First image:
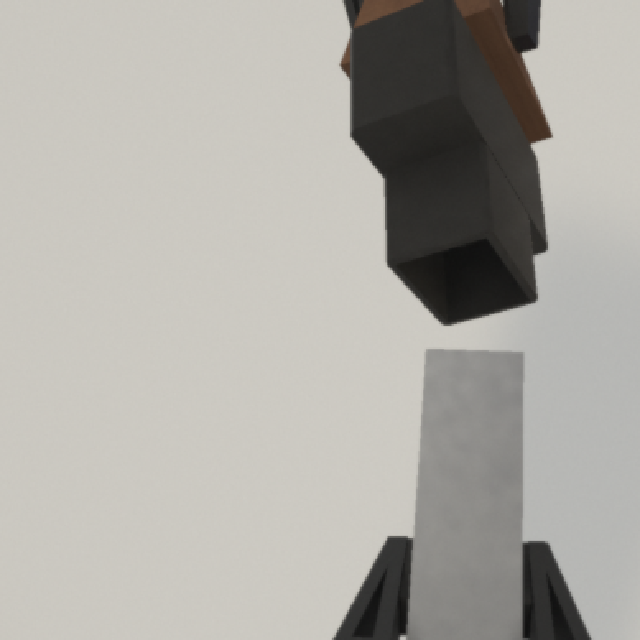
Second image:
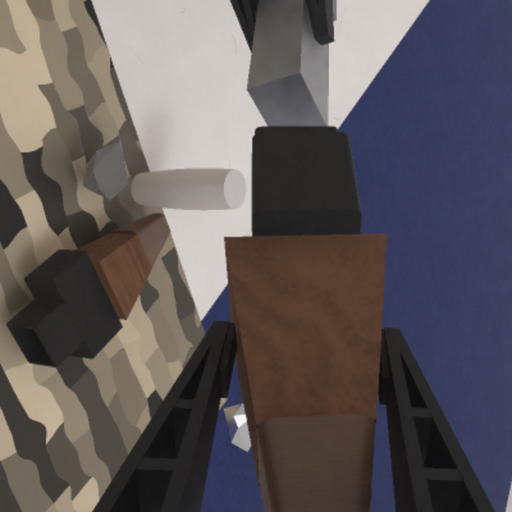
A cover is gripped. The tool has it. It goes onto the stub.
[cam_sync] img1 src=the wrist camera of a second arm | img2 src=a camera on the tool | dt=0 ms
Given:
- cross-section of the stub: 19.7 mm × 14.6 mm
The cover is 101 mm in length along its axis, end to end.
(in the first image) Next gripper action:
Tilt the cover's back end 6° right and 2° away from the camera, pivoting on its leading end. Roll it 23° counterclockwise, as seen from its back end. Move the cover 2.0 mm right and 1.8 mm towards the camera. Then guide it straight on.
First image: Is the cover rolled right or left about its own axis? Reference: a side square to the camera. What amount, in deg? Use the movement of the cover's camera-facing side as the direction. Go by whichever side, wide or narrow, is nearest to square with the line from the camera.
21° left
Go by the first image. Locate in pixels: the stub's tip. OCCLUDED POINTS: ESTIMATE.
(473, 381)
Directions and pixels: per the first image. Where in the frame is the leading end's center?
(465, 283)
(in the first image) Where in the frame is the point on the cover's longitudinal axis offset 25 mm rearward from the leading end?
(457, 169)
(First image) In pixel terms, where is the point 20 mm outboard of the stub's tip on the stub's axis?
(477, 278)
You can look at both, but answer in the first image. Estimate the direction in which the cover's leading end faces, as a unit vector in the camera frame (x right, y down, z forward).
[0.07, 0.90, -0.43]
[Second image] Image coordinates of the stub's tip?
(288, 110)
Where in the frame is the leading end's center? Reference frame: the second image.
(295, 166)
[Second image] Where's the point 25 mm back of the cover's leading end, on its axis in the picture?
(300, 240)
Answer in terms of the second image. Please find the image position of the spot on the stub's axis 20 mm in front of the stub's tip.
(285, 162)
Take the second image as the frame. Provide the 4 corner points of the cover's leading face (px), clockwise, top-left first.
(254, 125), (338, 124), (332, 203), (257, 204)
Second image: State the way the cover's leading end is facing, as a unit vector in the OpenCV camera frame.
[-0.07, -0.69, 0.72]
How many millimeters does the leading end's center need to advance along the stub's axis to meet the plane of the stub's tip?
20.2 mm
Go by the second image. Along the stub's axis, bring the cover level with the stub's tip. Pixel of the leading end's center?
(298, 113)
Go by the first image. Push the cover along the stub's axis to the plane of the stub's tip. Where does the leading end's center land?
(461, 386)
